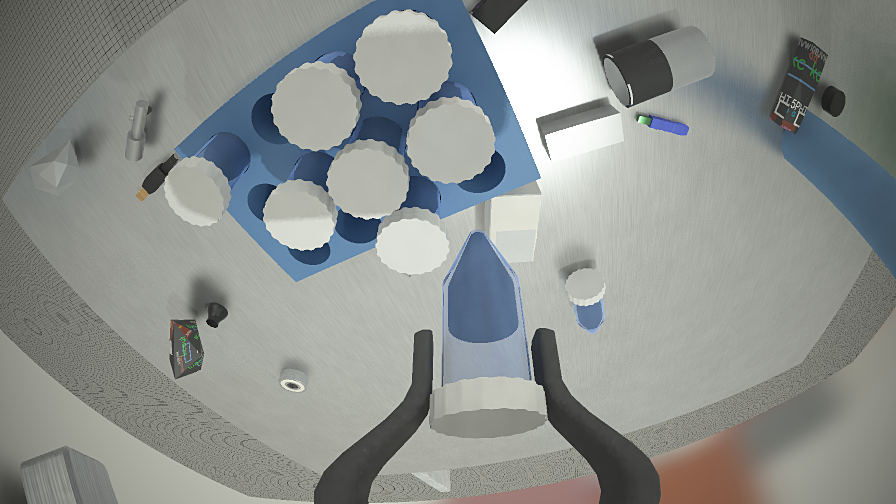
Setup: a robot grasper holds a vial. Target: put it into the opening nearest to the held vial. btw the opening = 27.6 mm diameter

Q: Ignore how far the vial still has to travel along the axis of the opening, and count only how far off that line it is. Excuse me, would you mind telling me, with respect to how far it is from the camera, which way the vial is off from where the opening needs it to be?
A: Too near the camera

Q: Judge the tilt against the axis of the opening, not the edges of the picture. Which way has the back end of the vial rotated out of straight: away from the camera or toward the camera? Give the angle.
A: Away from the camera, 7°

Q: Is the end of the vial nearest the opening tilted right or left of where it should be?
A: right

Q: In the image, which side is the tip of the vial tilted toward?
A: Right

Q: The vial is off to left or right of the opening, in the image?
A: Left
